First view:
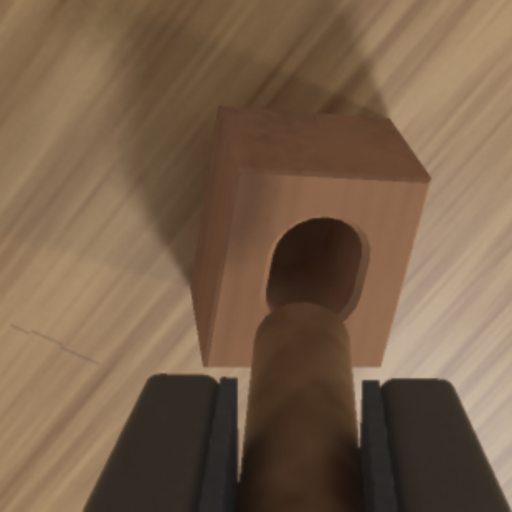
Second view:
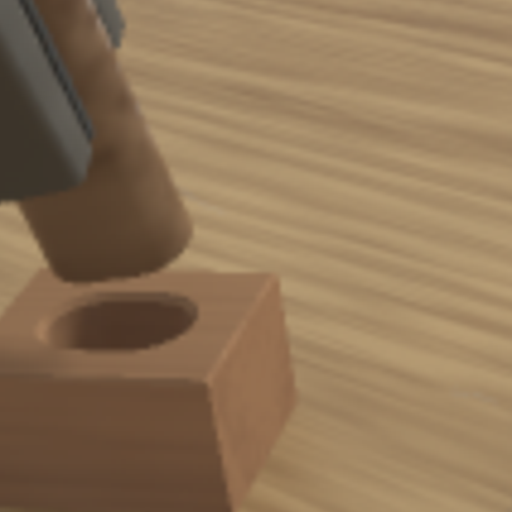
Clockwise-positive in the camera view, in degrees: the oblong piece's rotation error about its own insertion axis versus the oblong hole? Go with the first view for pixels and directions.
-4°
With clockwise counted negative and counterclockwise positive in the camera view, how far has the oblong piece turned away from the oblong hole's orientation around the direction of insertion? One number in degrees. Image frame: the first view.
+4°
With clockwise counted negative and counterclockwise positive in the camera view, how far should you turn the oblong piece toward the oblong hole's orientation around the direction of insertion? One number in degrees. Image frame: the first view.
-4°
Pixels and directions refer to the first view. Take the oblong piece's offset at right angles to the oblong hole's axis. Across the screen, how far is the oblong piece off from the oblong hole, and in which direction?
4.3 mm to the left
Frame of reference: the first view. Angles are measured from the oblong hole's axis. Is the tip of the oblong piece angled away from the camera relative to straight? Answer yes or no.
yes
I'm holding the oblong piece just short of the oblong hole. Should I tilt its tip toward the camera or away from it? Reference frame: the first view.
Toward the camera.
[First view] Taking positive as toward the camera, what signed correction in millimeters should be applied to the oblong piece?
+1.9 mm
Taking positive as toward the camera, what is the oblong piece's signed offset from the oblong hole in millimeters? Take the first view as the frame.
-1.9 mm
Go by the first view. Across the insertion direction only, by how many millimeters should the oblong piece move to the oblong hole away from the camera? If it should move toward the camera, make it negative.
-1.9 mm
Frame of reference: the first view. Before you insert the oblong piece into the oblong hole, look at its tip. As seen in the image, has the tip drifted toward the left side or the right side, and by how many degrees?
The right side, 10 degrees
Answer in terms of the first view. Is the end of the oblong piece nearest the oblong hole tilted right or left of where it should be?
right
